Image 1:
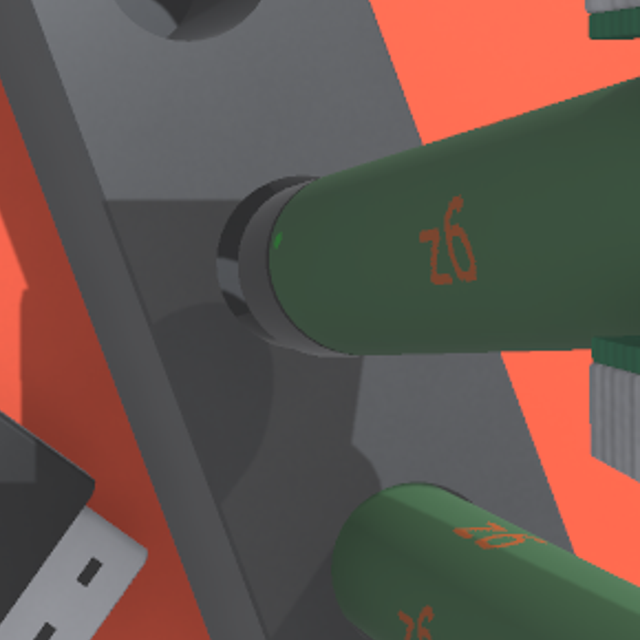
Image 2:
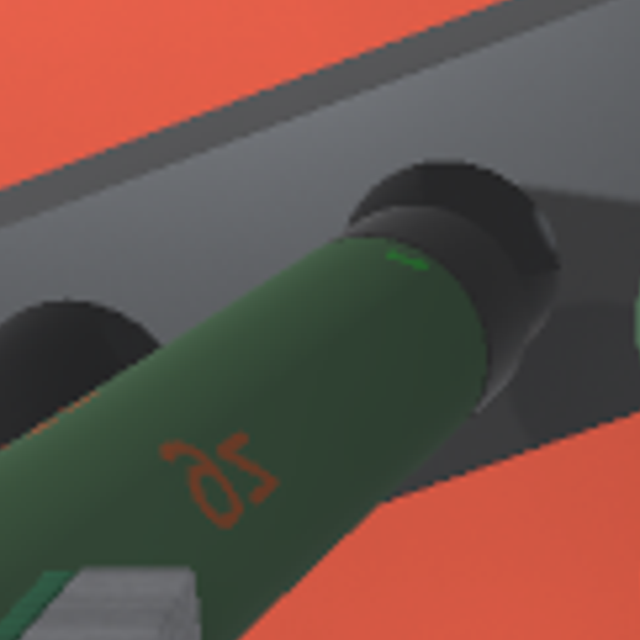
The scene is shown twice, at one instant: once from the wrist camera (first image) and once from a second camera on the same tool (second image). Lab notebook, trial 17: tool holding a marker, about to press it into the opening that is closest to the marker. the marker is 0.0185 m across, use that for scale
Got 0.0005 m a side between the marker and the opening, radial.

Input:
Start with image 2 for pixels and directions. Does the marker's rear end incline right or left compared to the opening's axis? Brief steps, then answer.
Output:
Leading end at [428, 307]
50 mm back along its center line: [127, 543]
If it were straight, that would be at [241, 547]
The difference has a component of 116.8 px left
At about 15.83 px/mm, that's 116.8 / 15.83 = 7.4 mm
Its rear end leans asin(7.4 / 50) = 9° that way, so its leading end points right
Answer: Left
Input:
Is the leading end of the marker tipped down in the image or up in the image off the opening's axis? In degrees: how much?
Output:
0 degrees
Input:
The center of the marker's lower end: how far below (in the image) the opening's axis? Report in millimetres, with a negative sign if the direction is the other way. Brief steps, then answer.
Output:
Leading end at [428, 307], opening at [450, 266]
Gap along the axis ≈ 8.4 mm
Pushed straight in, it lands at [450, 278]
Its miss has a component of 11.9 px down in the image
Scale that way ≈ 10.86 px/mm
Offset = 11.9 / 10.86 = 1.1 mm
Answer: 1.1
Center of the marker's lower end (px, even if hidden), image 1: [320, 269]
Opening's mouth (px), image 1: [302, 262]
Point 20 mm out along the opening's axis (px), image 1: [374, 279]
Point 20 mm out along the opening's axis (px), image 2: [393, 337]
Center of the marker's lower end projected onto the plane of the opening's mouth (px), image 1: [292, 262]
